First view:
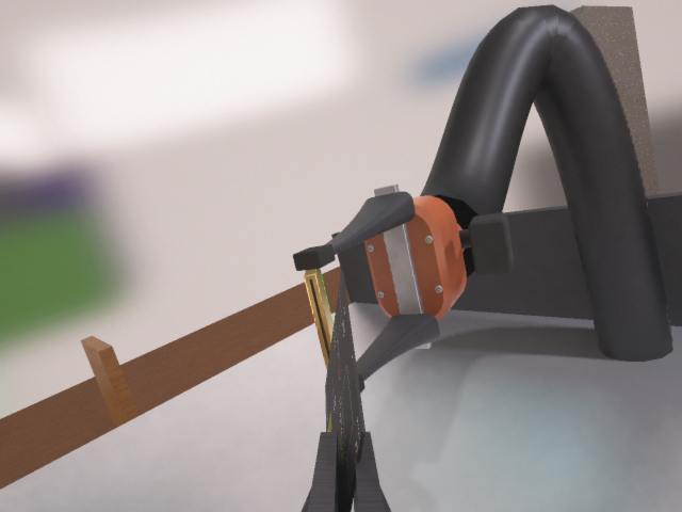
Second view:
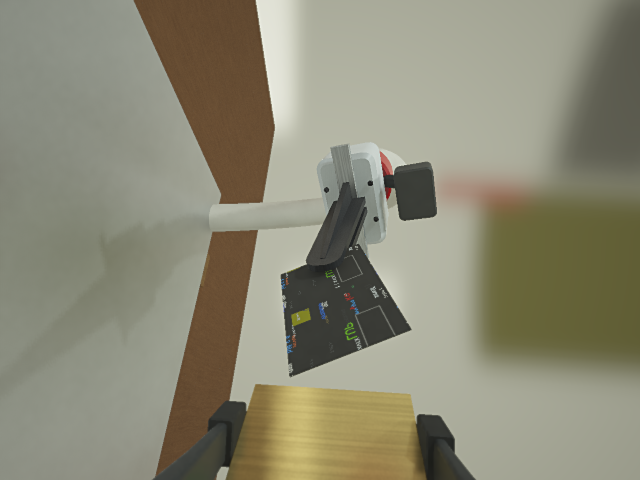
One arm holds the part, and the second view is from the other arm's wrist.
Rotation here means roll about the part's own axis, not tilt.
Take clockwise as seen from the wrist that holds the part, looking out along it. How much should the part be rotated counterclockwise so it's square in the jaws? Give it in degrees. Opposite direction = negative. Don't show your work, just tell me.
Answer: +7.9
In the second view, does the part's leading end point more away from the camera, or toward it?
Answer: toward
